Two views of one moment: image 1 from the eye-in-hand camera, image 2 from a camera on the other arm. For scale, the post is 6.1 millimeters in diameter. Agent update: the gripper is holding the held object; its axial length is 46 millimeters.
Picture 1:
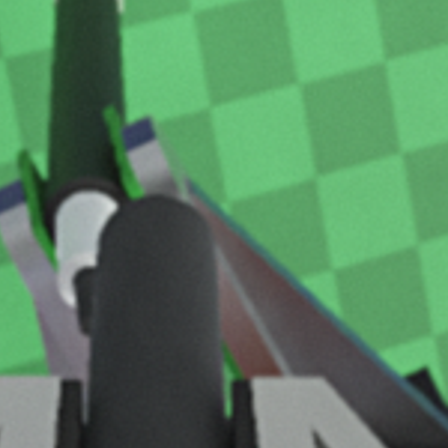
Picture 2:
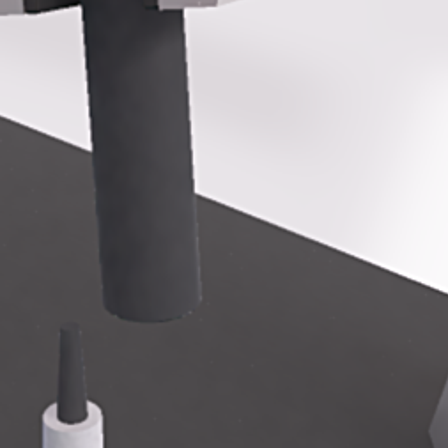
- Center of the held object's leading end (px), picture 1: (156, 248)
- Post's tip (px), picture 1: (89, 326)
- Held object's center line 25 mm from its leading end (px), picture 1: (156, 406)
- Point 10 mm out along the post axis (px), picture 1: (90, 384)
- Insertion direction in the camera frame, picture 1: [-0.03, -0.22, 0.98]
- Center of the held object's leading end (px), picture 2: (151, 301)
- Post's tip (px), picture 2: (69, 326)
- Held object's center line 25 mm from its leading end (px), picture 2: (135, 48)
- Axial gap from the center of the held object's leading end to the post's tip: 0 mm
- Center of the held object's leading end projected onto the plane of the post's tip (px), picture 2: (152, 305)
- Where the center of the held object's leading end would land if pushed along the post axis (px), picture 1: (156, 246)
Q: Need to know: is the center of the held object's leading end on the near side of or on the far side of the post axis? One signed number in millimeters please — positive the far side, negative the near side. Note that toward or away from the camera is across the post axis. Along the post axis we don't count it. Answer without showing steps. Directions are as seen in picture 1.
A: -7
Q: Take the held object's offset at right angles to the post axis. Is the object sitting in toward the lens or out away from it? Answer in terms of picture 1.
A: in
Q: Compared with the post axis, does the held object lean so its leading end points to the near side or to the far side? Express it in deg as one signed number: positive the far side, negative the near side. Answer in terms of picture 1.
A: -1.5
